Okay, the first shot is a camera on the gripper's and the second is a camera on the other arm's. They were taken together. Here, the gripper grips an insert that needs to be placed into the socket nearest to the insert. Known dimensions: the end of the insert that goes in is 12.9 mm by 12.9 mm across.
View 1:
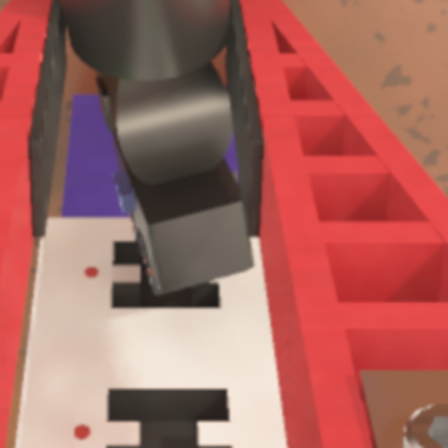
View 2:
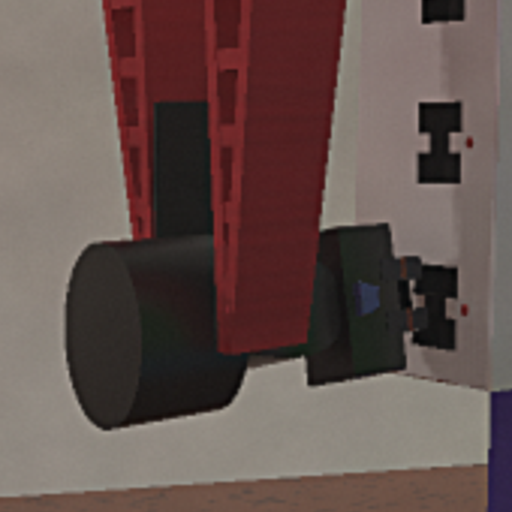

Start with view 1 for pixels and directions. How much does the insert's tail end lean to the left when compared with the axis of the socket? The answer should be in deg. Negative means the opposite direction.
+9

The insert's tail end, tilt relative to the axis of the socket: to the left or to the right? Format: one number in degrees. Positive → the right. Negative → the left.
-9

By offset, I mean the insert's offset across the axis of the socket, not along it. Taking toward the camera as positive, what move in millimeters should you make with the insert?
-2 mm

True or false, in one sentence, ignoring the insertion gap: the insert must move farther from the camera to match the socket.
True, it must move farther from the camera.

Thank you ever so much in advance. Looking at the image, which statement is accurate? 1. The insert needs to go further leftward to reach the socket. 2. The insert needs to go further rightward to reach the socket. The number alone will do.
1

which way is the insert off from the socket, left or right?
right

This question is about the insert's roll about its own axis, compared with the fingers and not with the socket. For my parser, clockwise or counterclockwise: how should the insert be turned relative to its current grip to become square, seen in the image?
clockwise

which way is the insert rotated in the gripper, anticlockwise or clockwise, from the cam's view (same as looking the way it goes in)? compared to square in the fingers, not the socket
anticlockwise

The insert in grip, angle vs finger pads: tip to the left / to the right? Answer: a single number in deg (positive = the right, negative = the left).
+9

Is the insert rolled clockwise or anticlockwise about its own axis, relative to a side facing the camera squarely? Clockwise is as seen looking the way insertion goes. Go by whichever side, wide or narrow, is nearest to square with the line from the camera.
Anticlockwise

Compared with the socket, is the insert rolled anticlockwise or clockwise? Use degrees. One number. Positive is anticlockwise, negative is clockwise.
+12
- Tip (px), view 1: (190,256)
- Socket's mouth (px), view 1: (165,273)
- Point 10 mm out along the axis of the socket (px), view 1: (165,214)
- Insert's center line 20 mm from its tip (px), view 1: (168,132)
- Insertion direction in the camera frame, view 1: [0.00, 0.89, 0.46]
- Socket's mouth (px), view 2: (434,306)
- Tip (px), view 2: (402,297)
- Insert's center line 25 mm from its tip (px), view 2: (272,313)
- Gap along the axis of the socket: 4 mm
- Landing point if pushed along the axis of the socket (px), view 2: (424,295)
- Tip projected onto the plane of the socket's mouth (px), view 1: (190,281)

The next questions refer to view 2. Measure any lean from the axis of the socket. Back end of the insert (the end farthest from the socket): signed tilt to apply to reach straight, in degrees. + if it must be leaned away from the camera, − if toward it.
9°

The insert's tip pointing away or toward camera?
away
